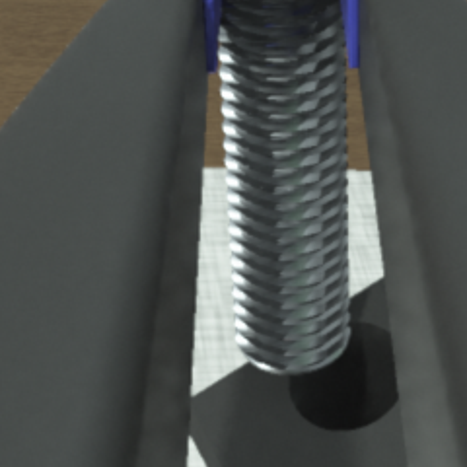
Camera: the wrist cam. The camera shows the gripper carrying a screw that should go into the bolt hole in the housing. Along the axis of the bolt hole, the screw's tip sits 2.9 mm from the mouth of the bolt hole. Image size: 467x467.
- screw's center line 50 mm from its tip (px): (281,10)
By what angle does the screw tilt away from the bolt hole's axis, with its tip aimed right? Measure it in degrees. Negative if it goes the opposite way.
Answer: -17
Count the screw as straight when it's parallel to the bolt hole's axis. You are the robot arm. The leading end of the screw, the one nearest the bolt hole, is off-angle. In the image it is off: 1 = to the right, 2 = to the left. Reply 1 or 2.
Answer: 2
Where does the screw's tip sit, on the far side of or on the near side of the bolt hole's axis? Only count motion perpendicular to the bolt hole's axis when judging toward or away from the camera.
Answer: far side
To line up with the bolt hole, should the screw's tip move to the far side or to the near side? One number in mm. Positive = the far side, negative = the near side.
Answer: -7.1
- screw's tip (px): (292,336)
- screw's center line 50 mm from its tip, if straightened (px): (175,79)
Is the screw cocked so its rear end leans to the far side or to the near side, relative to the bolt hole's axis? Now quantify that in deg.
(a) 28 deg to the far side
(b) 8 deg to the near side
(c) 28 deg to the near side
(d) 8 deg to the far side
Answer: d
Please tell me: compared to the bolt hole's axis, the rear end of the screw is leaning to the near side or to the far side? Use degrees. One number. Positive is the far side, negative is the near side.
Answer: 8
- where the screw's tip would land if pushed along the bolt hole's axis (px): (298,348)
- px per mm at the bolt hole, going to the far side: 6.5
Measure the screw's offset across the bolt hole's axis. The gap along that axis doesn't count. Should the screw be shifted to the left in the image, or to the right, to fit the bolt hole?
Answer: It should be shifted to the right.
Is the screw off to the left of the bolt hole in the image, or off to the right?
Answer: It's off to the left.
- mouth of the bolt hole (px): (347,374)
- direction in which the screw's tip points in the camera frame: [0.04, 0.91, 0.41]
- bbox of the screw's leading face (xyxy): [239, 300, 345, 375]
